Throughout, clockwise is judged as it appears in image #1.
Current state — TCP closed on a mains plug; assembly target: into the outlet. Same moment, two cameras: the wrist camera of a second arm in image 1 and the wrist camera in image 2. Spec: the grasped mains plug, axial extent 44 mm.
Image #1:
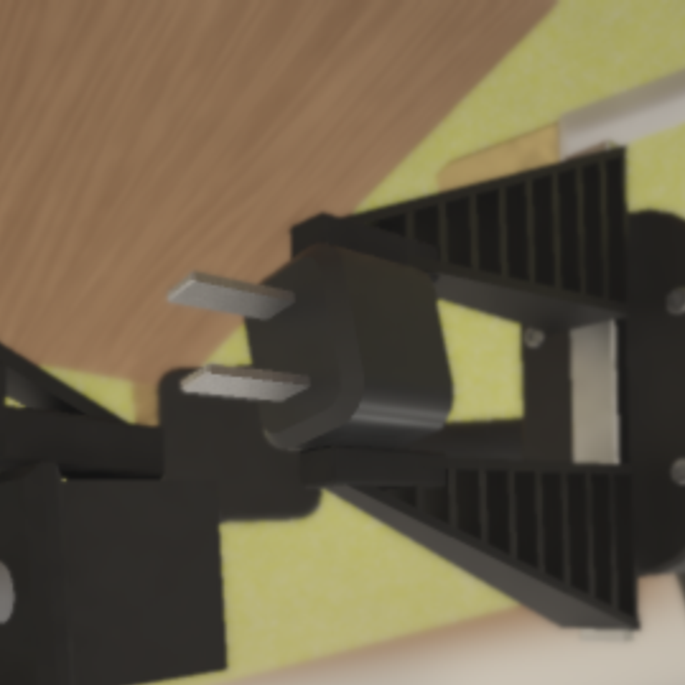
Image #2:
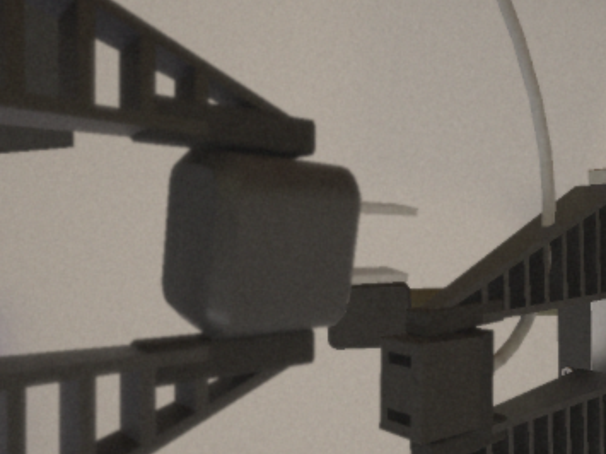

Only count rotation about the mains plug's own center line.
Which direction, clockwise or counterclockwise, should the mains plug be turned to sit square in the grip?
Clockwise
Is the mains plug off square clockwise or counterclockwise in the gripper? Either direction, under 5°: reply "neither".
Counterclockwise
